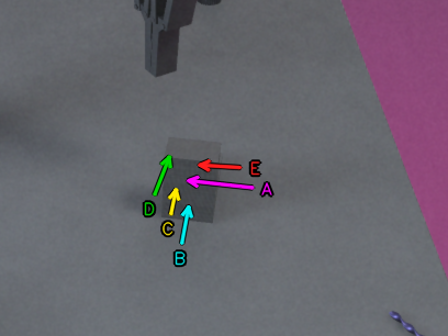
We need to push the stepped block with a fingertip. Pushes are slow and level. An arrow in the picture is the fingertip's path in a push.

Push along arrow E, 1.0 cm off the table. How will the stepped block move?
It slides, and turns counterclockwise by about 30° (seen from above).

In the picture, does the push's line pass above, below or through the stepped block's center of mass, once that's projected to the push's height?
Above it
